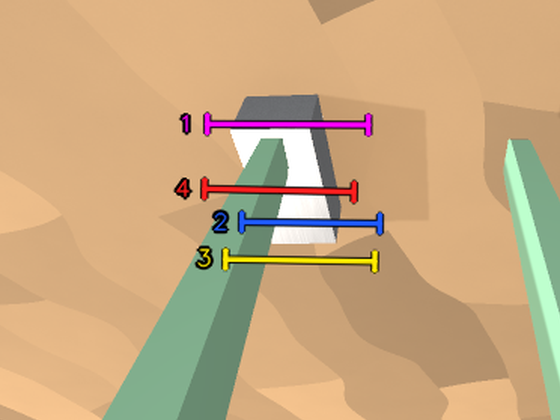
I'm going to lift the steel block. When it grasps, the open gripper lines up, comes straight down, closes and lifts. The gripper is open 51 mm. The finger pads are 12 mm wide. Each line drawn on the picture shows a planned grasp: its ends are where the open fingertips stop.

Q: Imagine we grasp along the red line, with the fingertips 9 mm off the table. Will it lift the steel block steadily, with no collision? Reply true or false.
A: true
